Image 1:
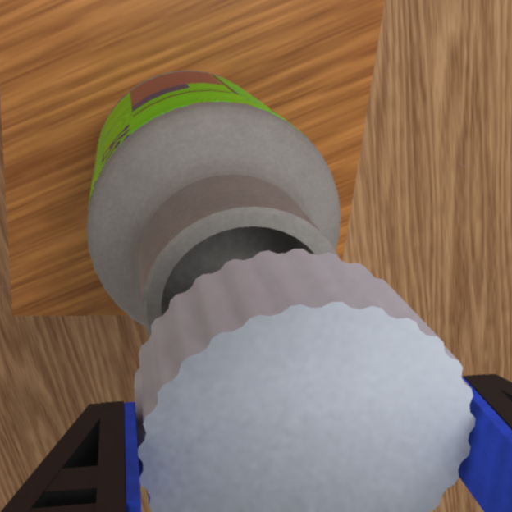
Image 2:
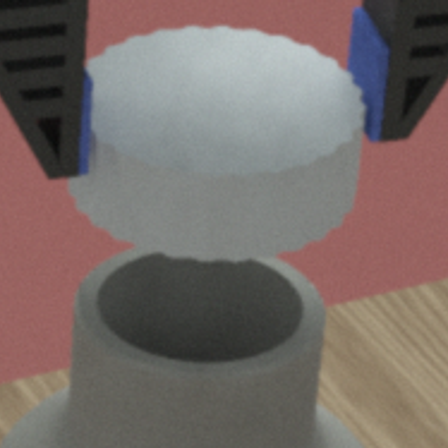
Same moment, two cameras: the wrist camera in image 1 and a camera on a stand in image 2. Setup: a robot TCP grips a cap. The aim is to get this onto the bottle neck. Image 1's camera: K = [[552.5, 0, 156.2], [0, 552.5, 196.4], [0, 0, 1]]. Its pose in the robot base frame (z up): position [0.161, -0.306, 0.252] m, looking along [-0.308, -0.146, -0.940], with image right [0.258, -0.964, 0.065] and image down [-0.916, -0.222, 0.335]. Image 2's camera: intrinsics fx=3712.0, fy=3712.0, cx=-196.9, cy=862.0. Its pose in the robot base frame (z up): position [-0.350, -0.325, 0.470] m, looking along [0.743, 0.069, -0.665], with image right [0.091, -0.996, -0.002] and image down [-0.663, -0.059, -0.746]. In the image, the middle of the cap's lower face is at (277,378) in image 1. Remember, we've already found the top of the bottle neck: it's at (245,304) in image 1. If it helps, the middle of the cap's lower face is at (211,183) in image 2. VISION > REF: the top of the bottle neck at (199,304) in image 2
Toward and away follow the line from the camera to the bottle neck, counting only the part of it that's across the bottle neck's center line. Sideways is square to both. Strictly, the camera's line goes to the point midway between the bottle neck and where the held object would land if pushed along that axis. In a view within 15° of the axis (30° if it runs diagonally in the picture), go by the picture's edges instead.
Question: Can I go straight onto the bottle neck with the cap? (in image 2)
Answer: Yes. It's lined up and straight, so push it straight on.
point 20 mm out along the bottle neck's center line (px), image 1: (275,375)
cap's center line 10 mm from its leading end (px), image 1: (298,429)
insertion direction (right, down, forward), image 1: [-0.07, -0.33, 0.94]
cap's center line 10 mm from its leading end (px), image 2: (216,122)
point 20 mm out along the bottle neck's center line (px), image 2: (209,187)
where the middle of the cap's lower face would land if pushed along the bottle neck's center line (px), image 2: (201,304)
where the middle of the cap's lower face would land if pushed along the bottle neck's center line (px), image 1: (246,305)
